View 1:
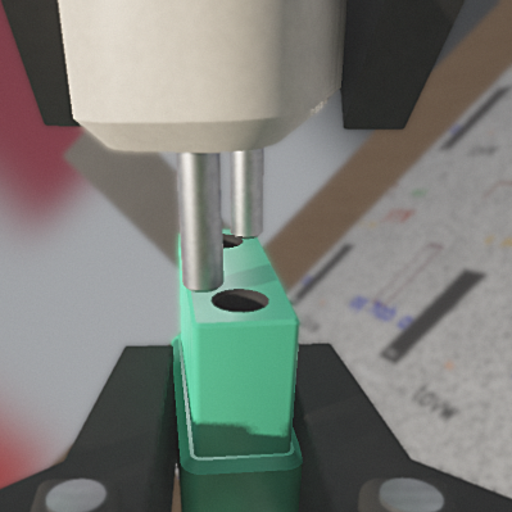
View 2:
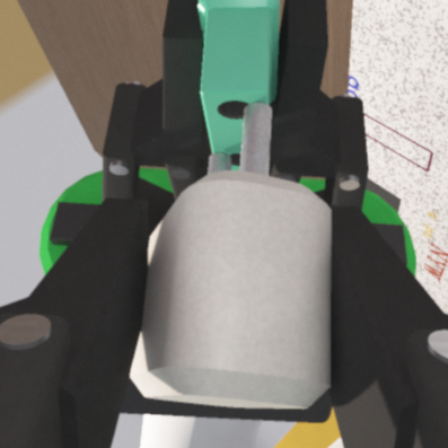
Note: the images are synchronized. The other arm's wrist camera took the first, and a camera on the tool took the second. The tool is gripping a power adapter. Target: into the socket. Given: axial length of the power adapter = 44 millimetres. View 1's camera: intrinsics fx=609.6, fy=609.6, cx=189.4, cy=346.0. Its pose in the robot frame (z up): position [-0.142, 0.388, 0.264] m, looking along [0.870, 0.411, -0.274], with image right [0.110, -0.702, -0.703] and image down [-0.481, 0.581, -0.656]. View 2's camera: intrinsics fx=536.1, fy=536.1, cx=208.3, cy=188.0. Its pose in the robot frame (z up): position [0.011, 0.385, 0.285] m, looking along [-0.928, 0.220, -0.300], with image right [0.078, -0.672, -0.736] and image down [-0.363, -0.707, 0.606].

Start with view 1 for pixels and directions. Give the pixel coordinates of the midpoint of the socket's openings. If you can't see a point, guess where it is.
[228, 267]
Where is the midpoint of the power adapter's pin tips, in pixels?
[227, 258]
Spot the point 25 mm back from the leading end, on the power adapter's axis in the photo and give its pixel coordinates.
[222, 22]
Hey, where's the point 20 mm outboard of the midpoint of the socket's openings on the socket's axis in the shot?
[231, 81]
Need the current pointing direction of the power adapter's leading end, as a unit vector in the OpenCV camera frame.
[0.05, 0.89, 0.45]
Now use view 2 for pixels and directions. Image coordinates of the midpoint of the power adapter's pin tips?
[238, 134]
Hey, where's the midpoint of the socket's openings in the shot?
[238, 137]
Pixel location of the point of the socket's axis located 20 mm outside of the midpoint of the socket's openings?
[233, 244]
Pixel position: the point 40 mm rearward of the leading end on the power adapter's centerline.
[218, 372]
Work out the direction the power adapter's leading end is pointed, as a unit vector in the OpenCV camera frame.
[0.09, -0.91, 0.40]
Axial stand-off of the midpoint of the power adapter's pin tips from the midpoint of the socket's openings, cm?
0.04 cm
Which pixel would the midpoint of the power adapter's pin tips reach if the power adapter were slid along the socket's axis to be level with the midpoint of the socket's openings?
[238, 132]
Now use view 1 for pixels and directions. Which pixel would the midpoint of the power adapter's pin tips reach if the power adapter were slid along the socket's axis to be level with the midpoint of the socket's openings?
[227, 261]
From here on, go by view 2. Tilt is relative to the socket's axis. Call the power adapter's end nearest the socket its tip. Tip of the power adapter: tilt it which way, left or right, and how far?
2° to the left
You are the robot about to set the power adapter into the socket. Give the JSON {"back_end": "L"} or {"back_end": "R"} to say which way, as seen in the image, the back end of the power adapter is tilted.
{"back_end": "L"}
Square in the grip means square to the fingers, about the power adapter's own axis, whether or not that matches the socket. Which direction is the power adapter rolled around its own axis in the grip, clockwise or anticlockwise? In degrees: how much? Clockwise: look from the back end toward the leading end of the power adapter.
Clockwise, 17°
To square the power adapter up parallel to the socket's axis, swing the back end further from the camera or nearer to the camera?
Further
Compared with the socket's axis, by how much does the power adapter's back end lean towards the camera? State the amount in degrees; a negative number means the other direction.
+2
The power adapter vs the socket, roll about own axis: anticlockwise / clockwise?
Clockwise
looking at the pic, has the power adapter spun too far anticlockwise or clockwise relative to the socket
clockwise
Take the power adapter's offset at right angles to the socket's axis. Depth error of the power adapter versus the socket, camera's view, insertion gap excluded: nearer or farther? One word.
nearer
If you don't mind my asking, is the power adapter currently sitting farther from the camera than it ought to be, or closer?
closer
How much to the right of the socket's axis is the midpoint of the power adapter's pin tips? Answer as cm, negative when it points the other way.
-0.01
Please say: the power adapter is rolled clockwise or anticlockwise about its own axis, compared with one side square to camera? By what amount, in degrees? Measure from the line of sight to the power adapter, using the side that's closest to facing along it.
Clockwise, 18°
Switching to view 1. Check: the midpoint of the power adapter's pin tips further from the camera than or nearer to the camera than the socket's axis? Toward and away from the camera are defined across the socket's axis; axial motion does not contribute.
Further
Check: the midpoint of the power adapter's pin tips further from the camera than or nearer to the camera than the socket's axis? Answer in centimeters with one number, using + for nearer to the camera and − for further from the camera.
-0.20
